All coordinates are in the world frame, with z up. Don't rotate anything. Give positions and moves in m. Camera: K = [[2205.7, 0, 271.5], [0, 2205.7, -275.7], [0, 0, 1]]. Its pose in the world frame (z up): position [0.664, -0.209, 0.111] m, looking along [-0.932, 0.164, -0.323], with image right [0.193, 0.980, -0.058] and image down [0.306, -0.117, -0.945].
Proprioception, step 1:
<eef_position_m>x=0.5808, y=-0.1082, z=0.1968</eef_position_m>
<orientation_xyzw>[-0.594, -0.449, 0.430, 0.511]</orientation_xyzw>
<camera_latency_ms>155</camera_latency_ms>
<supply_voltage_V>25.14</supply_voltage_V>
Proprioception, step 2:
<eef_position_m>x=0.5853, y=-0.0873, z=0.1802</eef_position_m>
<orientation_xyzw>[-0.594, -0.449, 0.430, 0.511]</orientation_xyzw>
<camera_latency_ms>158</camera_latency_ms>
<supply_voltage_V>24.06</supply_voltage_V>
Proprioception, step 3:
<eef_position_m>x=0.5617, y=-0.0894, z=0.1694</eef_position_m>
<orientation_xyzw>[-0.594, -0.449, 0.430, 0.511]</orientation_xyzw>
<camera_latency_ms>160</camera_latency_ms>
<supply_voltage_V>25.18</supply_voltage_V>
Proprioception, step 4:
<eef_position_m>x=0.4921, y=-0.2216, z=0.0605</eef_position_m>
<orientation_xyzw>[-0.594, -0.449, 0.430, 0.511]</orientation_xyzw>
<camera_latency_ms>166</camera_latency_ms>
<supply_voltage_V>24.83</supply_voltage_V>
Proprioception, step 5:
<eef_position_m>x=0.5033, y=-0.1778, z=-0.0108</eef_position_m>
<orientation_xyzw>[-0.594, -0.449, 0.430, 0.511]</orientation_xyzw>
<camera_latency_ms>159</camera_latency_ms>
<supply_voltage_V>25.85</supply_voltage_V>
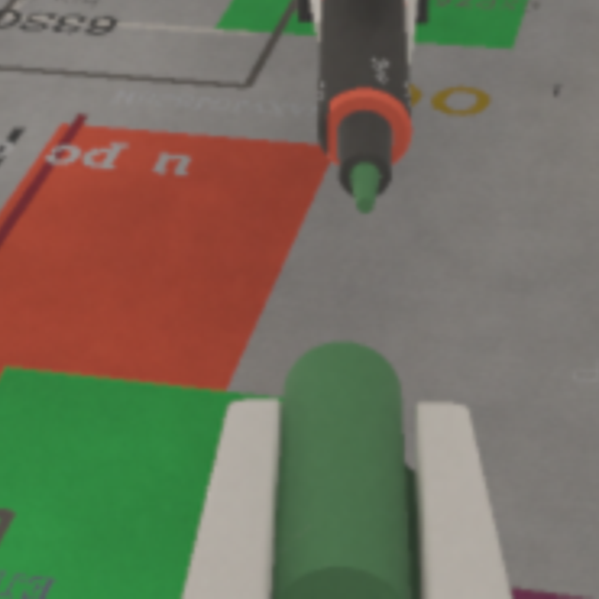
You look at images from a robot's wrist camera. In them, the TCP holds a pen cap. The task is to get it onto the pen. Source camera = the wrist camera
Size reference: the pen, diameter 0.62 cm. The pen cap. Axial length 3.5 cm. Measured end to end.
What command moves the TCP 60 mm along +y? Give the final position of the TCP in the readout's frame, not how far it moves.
x=0.5033, y=-0.1178, z=-0.0108

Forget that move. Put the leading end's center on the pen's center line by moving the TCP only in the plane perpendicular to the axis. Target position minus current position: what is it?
x=0.0005, y=0.0023, z=0.0014

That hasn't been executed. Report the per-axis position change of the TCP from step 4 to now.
x=0.0112, y=0.0438, z=-0.0713
